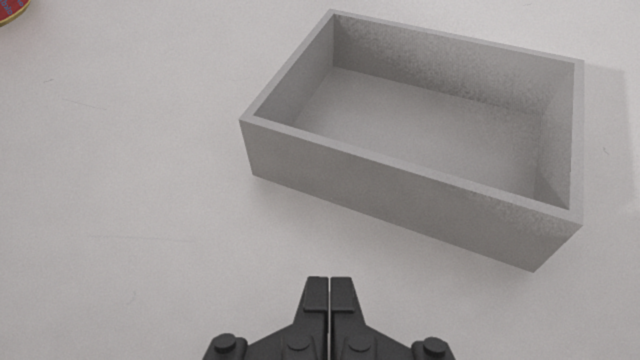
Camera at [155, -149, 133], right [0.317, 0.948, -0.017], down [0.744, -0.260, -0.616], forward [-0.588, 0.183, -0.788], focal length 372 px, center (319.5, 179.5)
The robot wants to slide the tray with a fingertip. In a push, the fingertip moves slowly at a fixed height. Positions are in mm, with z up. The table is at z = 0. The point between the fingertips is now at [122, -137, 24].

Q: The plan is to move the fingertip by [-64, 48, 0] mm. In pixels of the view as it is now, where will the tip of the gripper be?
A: [387, 127]

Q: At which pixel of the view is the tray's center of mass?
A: [412, 127]

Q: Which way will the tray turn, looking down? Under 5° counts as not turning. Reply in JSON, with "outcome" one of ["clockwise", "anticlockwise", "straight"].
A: {"outcome": "clockwise"}

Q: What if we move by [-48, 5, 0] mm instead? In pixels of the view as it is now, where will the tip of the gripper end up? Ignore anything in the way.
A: [298, 183]

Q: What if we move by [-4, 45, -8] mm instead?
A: [451, 267]

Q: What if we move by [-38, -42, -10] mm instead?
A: [181, 257]

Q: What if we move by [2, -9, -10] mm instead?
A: [304, 339]
